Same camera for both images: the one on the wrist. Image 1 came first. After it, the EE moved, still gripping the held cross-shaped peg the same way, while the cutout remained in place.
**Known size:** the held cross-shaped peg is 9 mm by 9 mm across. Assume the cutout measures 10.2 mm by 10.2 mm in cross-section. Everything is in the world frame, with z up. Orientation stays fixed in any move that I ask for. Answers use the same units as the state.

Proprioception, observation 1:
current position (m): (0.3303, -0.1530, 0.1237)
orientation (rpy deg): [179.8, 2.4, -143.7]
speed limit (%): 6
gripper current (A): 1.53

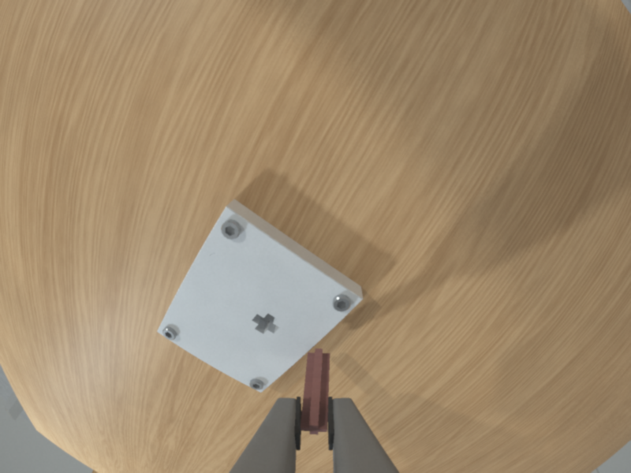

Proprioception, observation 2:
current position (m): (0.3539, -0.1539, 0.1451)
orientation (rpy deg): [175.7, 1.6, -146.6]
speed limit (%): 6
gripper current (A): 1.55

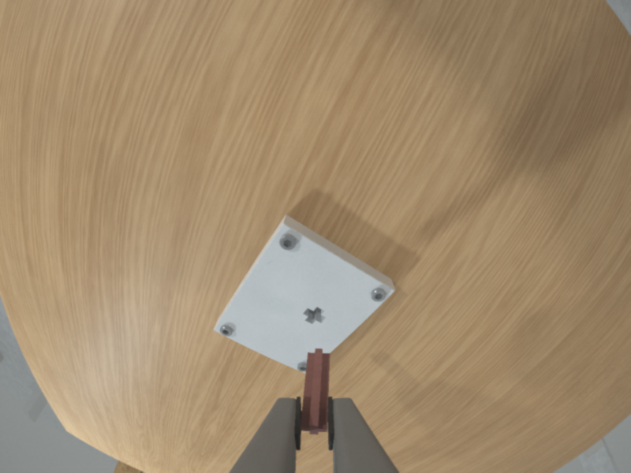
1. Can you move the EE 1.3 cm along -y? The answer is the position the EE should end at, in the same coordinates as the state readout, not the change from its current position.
(0.3539, -0.1669, 0.1451)

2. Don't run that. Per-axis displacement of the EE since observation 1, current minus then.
(0.0236, -0.0009, 0.0214)

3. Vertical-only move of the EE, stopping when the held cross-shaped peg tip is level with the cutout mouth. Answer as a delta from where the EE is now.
(0.0000, 0.0000, -0.0222)
